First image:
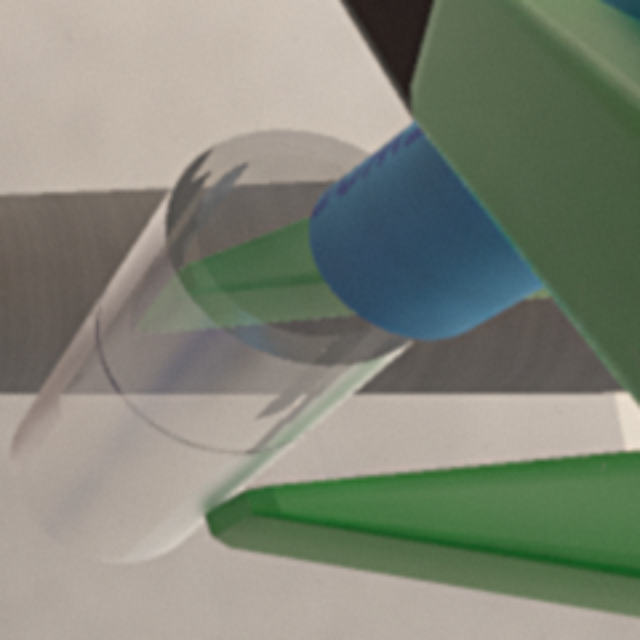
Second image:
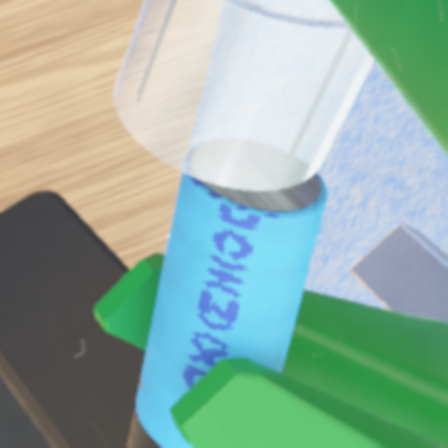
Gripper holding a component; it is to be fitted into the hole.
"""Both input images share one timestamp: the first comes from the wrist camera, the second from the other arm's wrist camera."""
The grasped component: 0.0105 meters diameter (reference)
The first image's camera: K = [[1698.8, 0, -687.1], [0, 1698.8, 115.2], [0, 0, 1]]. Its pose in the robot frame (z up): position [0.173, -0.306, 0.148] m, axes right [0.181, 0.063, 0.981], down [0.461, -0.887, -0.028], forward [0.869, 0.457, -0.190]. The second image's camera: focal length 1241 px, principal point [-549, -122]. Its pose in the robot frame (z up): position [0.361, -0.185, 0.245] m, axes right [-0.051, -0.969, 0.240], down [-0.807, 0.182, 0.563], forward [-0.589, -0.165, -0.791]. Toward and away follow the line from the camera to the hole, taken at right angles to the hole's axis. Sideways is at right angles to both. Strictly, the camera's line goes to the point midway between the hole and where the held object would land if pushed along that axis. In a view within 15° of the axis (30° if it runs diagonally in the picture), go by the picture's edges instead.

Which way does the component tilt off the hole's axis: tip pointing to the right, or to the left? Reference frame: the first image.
Left
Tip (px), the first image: [397, 256]
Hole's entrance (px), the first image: [303, 243]
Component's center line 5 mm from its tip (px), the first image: [449, 222]
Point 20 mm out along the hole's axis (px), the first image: [437, 89]
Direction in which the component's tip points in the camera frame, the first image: [0.00, 0.46, 0.89]
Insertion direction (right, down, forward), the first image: [0.16, 0.46, 0.87]
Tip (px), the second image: [255, 172]
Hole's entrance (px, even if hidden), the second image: [215, 118]
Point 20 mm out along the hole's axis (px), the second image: [152, 267]
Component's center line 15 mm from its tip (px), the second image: [224, 304]
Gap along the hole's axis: 4.3 mm
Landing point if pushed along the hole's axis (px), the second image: [271, 138]
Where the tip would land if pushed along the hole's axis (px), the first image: [370, 284]
